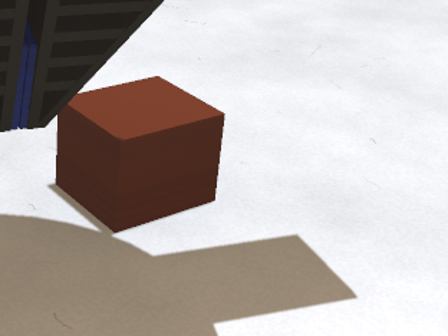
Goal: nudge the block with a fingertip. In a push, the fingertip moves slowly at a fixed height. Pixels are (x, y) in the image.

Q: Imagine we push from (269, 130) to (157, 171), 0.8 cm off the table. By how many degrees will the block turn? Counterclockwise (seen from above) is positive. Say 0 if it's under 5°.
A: -40
